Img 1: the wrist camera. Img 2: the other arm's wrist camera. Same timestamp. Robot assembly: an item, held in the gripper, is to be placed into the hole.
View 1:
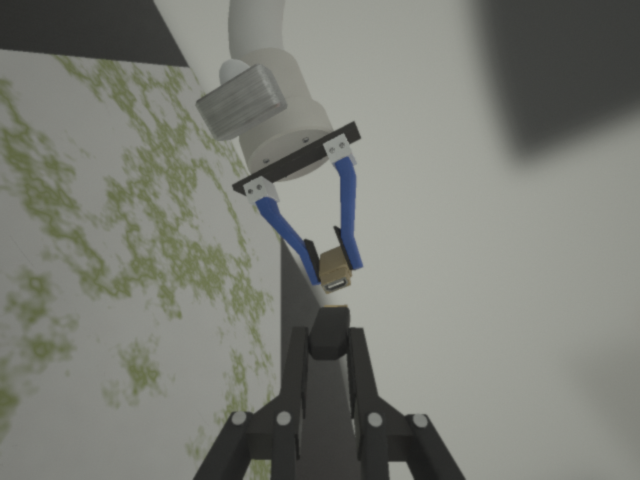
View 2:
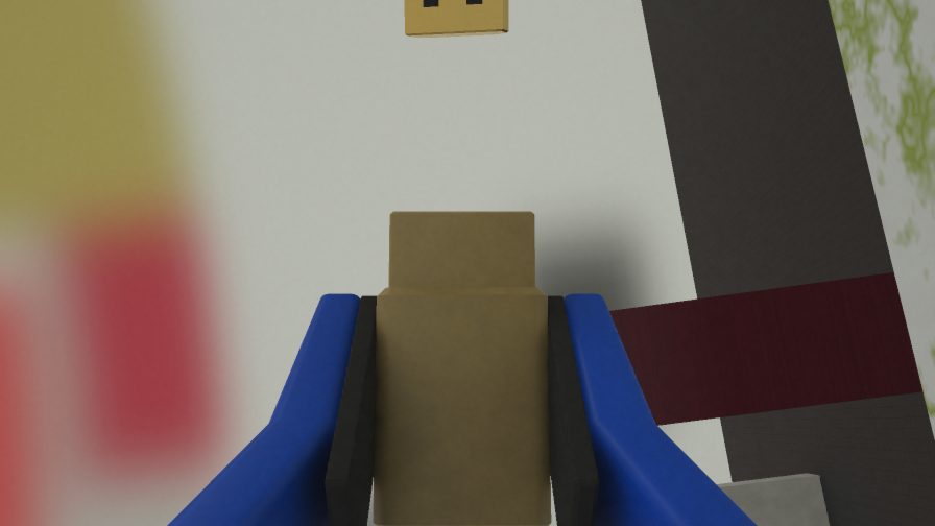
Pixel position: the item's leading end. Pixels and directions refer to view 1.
(336, 308)
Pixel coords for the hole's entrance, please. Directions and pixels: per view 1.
(336, 285)
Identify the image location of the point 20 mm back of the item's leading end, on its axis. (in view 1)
(332, 323)
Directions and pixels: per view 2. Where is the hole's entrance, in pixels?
(462, 217)
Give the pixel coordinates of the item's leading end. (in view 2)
(458, 34)
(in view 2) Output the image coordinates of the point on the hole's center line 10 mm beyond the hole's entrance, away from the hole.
(462, 145)
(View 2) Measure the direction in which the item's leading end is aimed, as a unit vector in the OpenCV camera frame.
[0.01, 0.99, 0.17]
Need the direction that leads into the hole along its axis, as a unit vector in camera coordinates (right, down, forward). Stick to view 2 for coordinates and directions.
[0.00, 0.99, -0.16]
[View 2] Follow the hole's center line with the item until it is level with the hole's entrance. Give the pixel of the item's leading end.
(458, 214)
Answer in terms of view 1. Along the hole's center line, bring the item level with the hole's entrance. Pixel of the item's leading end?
(335, 282)
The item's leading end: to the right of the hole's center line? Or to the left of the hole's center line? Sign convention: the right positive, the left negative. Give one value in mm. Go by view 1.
-0.4
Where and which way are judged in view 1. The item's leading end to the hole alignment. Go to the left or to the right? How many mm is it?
0.4 mm right
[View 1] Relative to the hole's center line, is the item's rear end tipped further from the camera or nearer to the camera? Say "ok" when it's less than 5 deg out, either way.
Nearer
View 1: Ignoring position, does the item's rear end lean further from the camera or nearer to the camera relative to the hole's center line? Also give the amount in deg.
18 deg nearer
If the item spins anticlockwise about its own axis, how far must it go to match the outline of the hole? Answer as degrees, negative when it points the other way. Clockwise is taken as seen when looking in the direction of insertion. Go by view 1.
20
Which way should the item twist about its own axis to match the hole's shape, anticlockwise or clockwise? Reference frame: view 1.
Anticlockwise
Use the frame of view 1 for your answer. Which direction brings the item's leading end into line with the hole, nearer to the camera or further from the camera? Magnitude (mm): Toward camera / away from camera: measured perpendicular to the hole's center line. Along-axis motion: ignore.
2.0 mm further
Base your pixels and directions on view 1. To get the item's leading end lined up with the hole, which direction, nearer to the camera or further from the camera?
Further
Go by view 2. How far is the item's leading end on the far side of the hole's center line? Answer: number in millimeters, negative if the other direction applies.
-1.9
